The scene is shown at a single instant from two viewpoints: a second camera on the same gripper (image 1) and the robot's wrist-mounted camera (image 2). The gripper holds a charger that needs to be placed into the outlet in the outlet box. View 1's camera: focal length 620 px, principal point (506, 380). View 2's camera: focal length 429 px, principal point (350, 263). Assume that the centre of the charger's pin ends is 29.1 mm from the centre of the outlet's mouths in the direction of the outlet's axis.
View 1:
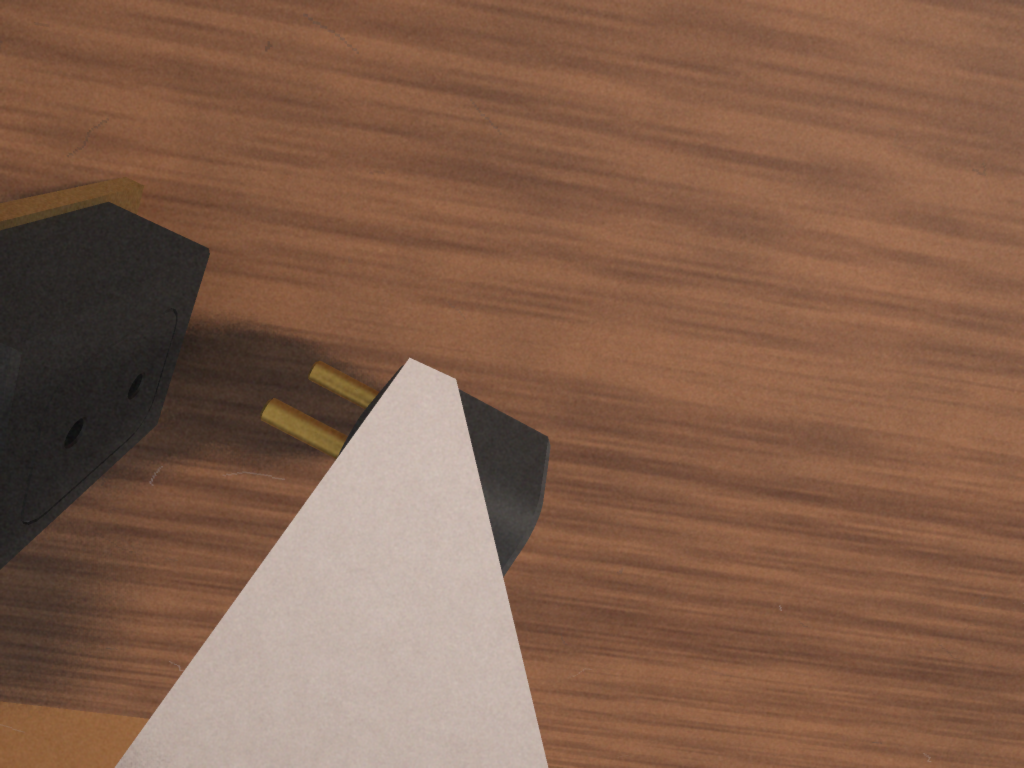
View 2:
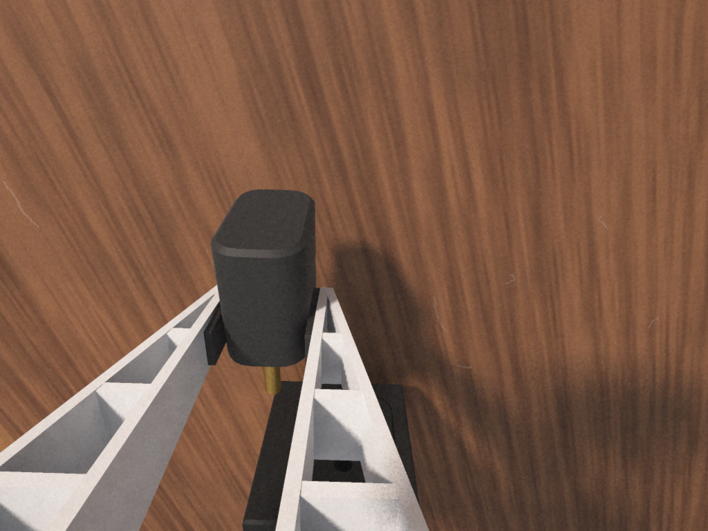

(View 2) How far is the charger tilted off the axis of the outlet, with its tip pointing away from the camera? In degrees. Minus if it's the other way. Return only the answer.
7.4
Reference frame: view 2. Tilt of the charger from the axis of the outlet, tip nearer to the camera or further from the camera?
Further
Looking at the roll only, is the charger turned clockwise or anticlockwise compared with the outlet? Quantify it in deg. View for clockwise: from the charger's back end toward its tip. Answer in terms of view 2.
0.0 degrees
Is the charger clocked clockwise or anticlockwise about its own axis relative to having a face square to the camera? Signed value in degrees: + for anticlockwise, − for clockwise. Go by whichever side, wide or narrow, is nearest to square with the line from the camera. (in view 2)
-12.1
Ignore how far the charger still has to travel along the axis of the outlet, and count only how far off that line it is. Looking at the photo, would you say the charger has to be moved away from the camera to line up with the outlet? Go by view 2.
No
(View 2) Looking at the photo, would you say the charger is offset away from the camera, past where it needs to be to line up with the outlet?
Yes
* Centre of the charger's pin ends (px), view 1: (290, 387)
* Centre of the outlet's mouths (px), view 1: (108, 407)
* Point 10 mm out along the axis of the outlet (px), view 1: (161, 429)
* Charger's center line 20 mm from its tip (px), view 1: (388, 437)
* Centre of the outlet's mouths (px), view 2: (344, 438)
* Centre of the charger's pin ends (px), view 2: (278, 364)
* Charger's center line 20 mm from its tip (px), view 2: (274, 311)
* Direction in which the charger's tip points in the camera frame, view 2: [-0.03, 0.85, 0.53]
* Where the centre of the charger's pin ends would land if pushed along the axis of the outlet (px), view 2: (282, 436)
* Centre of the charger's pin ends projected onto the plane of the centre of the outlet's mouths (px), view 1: (132, 317)
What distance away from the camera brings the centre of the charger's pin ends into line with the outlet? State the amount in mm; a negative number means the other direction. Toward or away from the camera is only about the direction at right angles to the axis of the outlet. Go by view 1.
11.5
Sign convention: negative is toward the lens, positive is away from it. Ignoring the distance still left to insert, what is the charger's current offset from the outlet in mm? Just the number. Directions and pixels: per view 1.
-11.5
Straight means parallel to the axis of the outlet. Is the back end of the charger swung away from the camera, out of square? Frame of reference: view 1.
No
